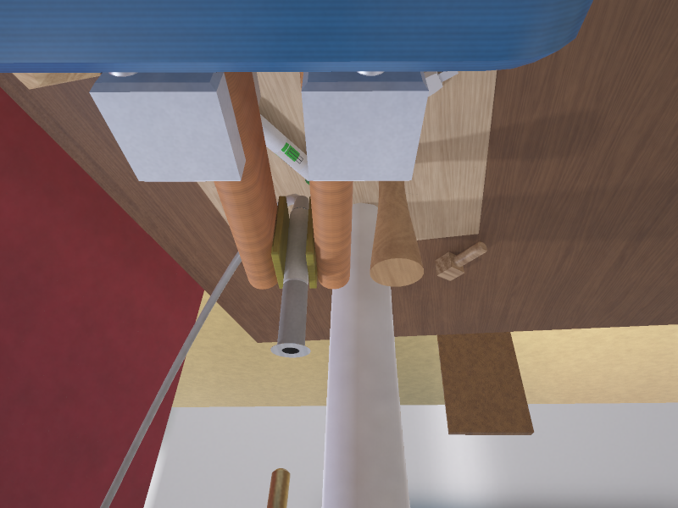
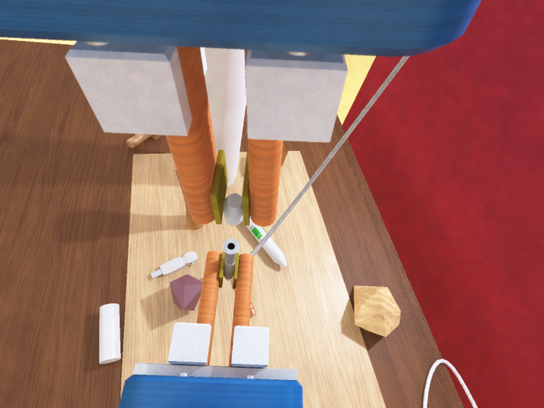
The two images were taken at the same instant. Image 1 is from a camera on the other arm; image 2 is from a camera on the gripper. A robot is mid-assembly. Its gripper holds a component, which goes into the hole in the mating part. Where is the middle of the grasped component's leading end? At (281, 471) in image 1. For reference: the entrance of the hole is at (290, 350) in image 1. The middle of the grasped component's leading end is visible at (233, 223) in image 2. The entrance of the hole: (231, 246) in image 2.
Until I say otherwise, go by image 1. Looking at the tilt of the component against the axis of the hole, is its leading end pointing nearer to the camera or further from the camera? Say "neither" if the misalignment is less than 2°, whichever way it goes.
Further

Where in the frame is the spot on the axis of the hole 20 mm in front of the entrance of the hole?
(284, 436)

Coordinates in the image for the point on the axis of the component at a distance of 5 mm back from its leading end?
(278, 496)

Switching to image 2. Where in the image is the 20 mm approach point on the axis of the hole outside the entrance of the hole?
(232, 229)

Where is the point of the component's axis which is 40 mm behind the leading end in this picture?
(234, 206)

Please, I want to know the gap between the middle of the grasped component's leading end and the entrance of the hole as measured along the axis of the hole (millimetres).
27 mm

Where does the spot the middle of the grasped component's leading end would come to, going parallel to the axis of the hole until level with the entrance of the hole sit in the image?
(231, 246)

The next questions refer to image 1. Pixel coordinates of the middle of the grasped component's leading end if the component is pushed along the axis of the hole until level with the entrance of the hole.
(290, 350)
